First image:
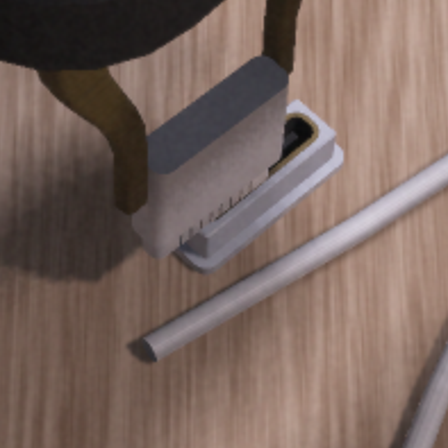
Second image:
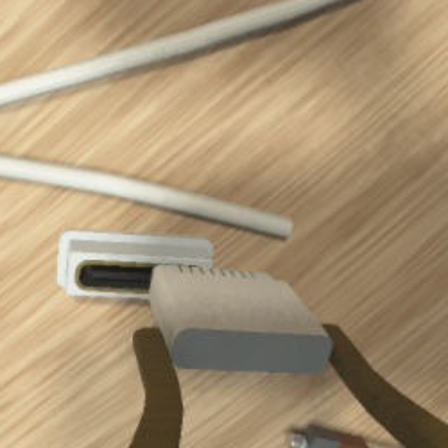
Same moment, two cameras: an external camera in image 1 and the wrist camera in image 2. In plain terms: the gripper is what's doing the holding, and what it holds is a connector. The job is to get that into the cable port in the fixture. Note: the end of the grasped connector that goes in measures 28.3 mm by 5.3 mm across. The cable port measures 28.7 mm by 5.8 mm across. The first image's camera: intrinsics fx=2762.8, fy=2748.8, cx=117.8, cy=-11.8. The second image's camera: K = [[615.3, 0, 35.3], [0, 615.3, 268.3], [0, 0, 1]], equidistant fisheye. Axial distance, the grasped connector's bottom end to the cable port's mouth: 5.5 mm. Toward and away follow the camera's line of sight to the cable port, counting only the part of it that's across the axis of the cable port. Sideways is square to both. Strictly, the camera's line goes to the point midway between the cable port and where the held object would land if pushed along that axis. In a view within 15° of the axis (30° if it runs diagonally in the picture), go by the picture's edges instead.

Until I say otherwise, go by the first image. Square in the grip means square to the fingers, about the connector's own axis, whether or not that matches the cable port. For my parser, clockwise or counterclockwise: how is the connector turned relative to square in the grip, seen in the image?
clockwise
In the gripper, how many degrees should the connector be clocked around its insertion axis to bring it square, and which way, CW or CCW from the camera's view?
4.4° CCW
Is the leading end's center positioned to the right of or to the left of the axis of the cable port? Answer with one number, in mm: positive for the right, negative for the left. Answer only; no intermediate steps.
-8.2
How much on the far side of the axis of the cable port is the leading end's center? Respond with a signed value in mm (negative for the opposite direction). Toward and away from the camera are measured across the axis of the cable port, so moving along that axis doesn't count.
-13.4
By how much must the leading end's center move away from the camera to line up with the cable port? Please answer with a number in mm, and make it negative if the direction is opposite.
13.4
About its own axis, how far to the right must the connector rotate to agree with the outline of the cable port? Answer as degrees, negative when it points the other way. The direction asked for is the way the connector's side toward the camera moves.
1.1
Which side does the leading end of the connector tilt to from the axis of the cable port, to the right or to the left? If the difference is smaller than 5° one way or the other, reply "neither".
neither
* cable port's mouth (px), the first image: (252, 166)
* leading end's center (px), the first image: (205, 209)
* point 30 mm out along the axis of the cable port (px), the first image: (258, 76)
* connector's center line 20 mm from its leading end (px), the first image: (210, 151)
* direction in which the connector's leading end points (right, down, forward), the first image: [-0.02, 0.58, 0.82]
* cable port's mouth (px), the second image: (141, 278)
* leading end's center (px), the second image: (212, 279)
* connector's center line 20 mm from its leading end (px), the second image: (236, 320)
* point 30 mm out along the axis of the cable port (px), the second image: (164, 345)
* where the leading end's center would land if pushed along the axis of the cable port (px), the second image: (206, 269)
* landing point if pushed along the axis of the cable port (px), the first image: (204, 225)
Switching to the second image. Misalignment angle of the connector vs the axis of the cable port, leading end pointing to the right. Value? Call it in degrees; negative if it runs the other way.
0.0
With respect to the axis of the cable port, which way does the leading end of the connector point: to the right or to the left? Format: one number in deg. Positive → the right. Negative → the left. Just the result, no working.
0.0
